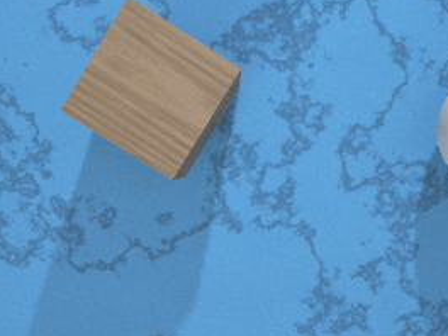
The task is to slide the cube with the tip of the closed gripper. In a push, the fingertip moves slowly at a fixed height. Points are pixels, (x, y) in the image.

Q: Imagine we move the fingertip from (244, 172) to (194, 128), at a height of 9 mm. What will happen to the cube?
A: It slides along with almost no turn.
